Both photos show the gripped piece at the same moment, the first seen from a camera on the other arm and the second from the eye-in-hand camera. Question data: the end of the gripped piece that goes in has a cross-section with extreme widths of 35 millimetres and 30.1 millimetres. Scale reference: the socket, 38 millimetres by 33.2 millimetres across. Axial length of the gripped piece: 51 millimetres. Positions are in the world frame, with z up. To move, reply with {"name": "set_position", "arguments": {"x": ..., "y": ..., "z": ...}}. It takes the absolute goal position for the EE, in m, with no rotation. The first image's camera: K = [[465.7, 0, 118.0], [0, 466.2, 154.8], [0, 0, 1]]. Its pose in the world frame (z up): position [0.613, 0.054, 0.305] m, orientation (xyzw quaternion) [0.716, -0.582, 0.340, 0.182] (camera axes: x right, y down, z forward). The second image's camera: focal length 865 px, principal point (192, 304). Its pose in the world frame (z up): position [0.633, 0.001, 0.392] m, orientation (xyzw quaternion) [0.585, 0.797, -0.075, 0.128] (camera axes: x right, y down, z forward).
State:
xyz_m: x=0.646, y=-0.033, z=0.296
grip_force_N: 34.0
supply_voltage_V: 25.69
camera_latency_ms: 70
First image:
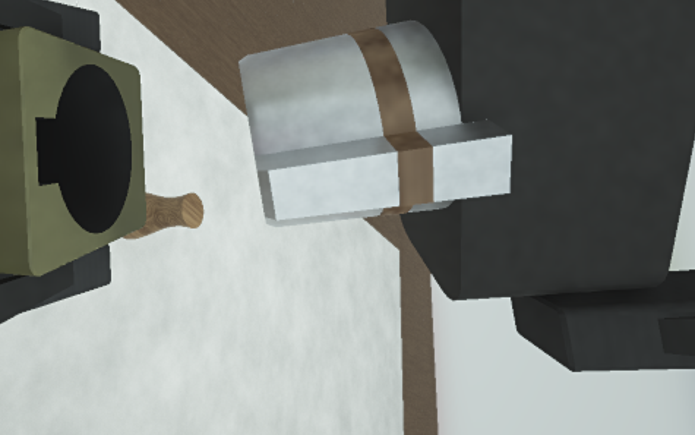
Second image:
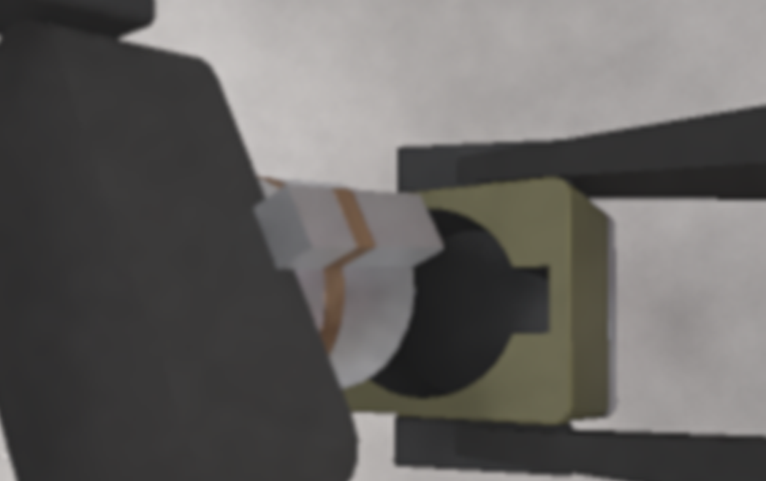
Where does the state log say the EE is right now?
x=0.646, y=-0.033, z=0.296
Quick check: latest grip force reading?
34.0 N
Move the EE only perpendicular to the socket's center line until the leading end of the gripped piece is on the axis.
{"name": "set_position", "arguments": {"x": 0.645, "y": -0.031, "z": 0.297}}
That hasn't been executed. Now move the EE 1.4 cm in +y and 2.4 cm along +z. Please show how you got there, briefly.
Now at x=0.646, y=-0.033, z=0.296
Move by x=0.000, y=0.014, z=0.024
x: 0.646 + 0.000 = 0.646
y: -0.033 + 0.014 = -0.019
z: 0.296 + 0.024 = 0.320
Answer: {"name": "set_position", "arguments": {"x": 0.646, "y": -0.019, "z": 0.320}}
